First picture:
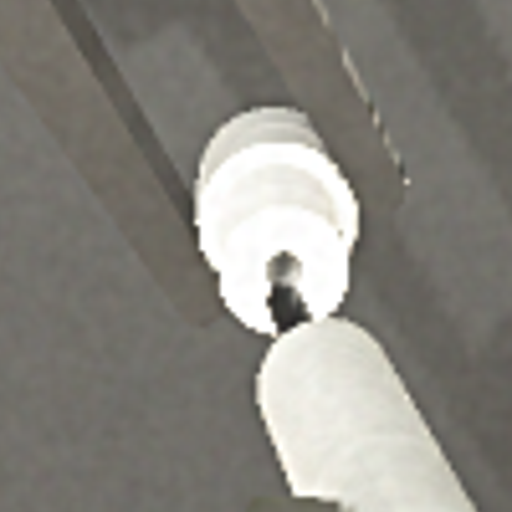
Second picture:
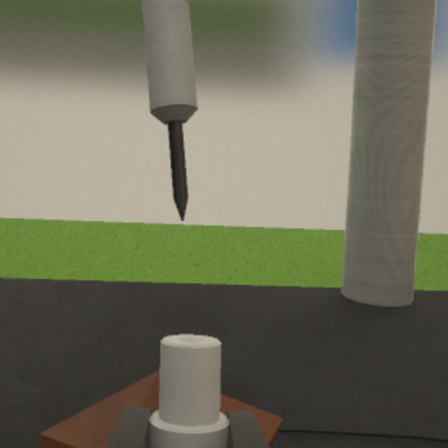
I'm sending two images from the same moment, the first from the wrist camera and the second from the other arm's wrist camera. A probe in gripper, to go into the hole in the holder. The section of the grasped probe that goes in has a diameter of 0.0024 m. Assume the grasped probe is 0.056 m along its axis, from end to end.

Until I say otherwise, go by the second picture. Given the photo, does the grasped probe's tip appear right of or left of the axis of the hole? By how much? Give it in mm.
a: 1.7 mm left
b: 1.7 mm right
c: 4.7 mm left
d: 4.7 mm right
a
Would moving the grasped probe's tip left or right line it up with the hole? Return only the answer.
right
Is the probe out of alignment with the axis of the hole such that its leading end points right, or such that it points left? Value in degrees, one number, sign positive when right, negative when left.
6
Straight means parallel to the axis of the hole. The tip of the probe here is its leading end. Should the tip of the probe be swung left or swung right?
It should be swung left.
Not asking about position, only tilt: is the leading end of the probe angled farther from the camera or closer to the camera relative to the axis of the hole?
closer
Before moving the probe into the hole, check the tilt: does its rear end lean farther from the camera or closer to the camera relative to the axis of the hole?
farther
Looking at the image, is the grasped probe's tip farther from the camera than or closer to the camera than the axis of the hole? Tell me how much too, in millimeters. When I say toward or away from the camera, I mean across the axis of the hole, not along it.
5.4 mm closer
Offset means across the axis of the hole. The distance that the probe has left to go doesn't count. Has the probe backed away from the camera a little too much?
No
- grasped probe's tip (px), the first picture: [275, 283]
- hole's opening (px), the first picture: [284, 272]
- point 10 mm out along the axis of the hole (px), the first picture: [290, 320]
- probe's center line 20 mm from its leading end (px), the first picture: [332, 401]
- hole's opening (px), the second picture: [190, 339]
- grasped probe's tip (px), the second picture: [182, 221]
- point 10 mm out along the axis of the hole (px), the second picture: [192, 276]
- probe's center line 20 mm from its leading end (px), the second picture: [172, 95]
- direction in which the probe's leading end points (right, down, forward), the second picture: [0.08, 0.98, -0.16]
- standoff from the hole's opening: 18.7 mm
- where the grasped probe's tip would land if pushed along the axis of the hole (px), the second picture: [179, 345]
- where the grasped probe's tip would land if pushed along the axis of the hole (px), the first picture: [265, 198]
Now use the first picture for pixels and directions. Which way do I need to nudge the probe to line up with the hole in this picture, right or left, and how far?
Right, 0.7 mm
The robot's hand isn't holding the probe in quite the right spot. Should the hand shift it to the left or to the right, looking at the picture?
It should shift it to the right.
